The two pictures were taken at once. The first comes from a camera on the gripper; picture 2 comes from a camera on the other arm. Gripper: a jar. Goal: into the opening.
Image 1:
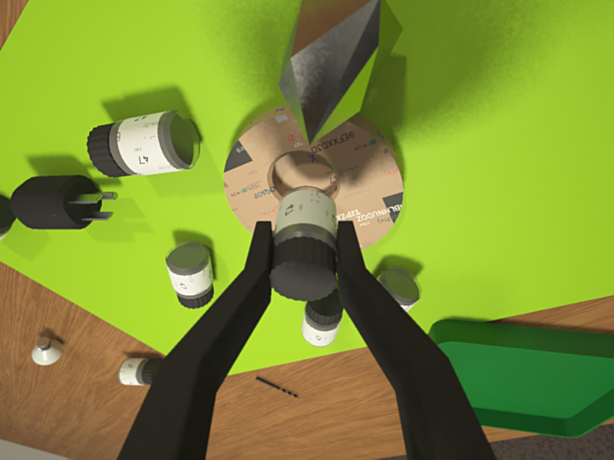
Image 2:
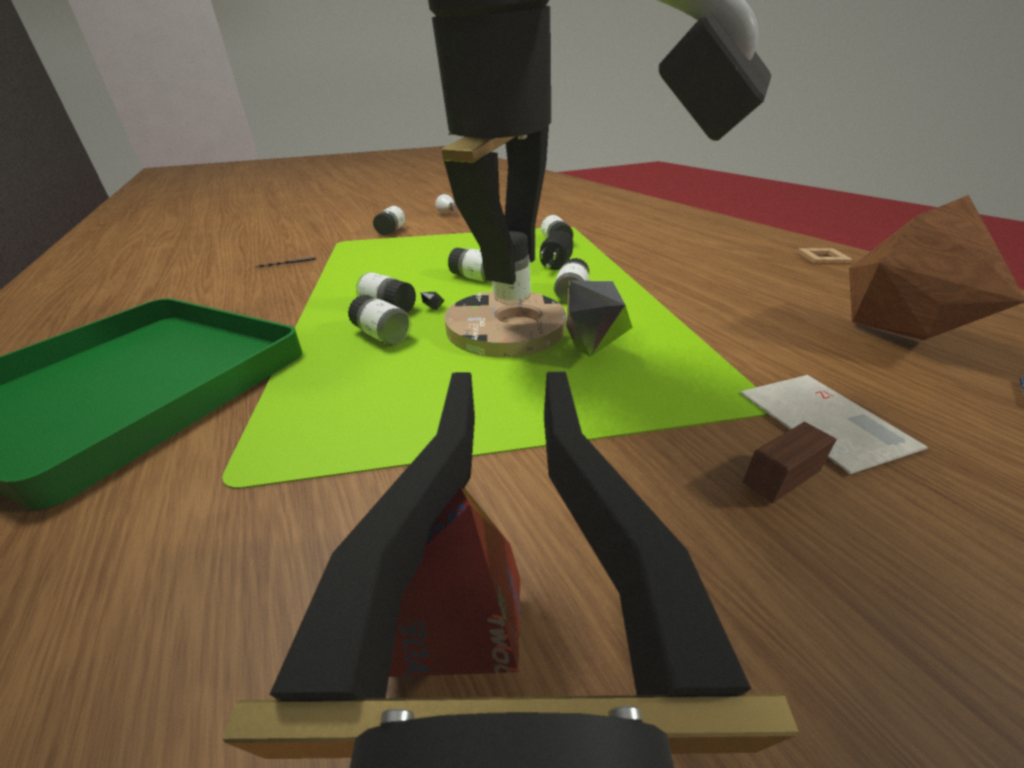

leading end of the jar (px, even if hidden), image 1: (307, 206)
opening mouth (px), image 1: (303, 183)
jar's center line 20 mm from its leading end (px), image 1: (305, 236)
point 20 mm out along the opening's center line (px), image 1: (296, 208)
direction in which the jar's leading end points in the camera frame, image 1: [0.04, -0.69, 0.72]
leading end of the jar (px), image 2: (512, 297)
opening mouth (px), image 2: (518, 313)
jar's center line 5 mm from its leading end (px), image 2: (511, 291)
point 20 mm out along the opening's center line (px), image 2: (518, 289)
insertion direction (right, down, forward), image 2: [0.02, 0.83, 0.56]
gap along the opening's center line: 14.7 mm
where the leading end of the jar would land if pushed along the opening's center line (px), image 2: (512, 315)
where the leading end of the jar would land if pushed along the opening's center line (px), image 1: (311, 188)
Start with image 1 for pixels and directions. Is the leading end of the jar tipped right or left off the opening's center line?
left
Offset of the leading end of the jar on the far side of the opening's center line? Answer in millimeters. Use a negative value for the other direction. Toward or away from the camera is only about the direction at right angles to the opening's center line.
2.2
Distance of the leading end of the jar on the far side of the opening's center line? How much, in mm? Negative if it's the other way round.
2.2
